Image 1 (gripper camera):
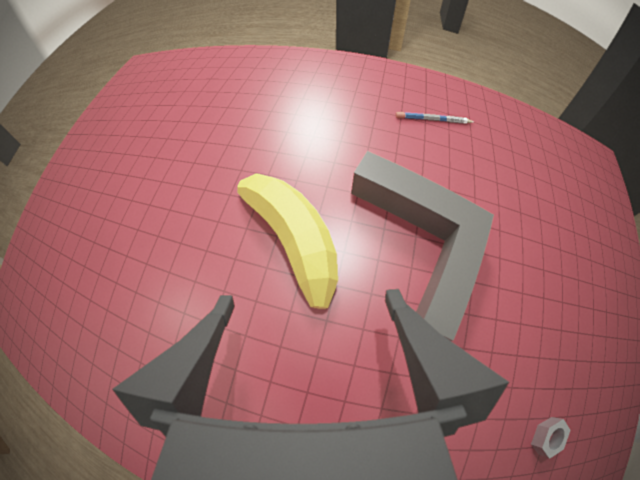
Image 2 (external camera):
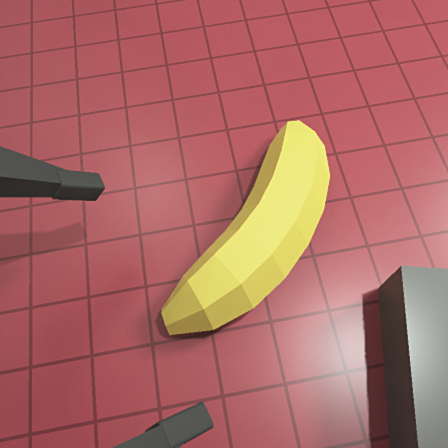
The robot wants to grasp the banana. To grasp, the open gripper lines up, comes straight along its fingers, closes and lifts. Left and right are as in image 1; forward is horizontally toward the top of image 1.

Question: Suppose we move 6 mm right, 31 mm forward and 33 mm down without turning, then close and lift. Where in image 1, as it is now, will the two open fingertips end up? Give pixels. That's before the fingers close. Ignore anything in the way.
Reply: (258, 269) and (381, 263)

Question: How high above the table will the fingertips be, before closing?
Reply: 10 mm

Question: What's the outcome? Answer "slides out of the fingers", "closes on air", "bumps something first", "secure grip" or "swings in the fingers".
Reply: secure grip

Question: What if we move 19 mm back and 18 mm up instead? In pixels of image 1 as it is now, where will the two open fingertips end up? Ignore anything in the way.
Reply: (222, 329) and (393, 324)

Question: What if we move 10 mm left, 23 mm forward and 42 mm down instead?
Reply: (240, 280) and (359, 276)

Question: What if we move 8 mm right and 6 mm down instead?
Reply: (248, 303) and (394, 297)

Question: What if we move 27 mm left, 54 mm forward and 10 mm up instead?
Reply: (200, 216) and (339, 208)

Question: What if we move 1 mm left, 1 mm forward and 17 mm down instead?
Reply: (239, 304) and (377, 299)

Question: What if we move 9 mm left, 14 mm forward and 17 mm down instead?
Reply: (231, 285) and (366, 281)

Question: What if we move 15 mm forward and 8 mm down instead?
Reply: (240, 281) and (381, 275)
